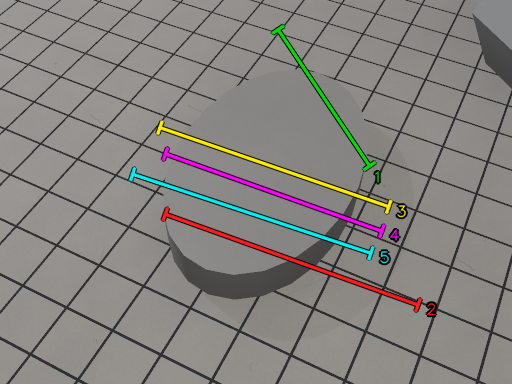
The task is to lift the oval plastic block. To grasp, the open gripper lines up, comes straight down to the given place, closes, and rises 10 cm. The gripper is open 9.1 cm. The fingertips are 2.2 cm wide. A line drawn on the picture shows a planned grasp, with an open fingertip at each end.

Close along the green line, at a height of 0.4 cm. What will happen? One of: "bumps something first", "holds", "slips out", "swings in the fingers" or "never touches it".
bumps something first
